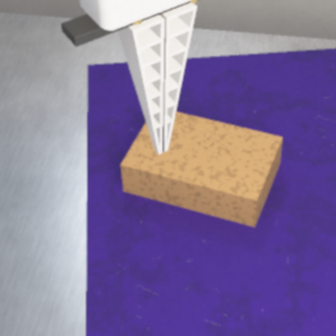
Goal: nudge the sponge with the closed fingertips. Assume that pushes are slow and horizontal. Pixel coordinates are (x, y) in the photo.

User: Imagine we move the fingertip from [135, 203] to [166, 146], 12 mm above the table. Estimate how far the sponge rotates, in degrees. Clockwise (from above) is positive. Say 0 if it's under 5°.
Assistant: 36
